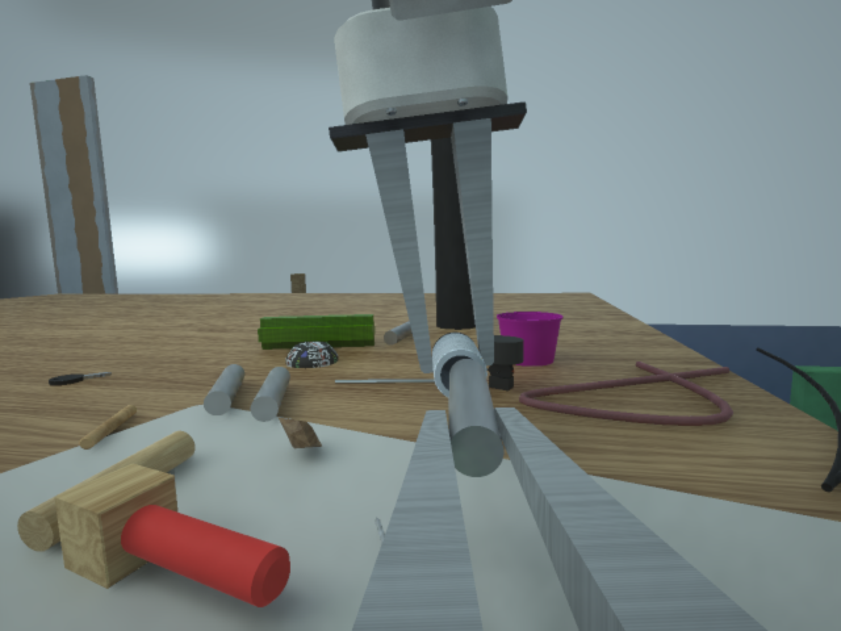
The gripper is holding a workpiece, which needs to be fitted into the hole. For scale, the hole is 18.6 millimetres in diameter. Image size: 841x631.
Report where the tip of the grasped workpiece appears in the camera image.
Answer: (467, 375)
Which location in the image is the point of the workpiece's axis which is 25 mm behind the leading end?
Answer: (469, 394)
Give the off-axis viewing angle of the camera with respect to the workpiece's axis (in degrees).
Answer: 18°
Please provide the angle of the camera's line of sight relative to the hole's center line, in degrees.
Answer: 18°
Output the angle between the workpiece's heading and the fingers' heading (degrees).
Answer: 5°
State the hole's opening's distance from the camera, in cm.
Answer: 20.6 cm
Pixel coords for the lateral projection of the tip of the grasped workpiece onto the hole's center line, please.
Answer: (460, 376)
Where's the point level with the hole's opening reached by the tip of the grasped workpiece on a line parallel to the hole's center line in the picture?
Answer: (466, 374)
